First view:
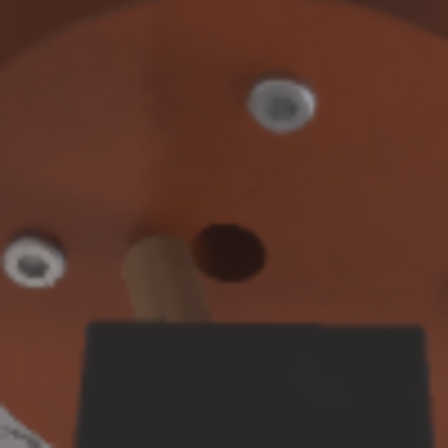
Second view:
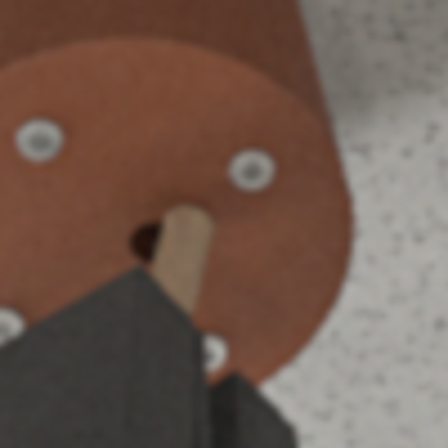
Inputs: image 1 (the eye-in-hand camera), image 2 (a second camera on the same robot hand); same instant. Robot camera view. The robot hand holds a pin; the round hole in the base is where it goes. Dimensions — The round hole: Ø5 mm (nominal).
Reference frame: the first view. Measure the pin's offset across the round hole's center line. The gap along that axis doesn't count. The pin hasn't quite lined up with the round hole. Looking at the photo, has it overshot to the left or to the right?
It has overshot to the left.

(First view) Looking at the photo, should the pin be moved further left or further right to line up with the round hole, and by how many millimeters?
Further right, 4.5 mm

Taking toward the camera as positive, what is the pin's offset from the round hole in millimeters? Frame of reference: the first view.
-0.9 mm

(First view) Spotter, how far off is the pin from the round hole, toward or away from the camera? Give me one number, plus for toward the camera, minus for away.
-0.9 mm

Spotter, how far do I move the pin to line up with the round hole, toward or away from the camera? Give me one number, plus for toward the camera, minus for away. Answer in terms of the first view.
+0.9 mm

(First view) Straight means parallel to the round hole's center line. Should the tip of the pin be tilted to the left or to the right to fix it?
The tip should be tilted to the right.

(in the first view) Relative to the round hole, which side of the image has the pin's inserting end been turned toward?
Left

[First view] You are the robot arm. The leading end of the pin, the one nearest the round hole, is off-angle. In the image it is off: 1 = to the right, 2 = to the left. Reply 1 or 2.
2
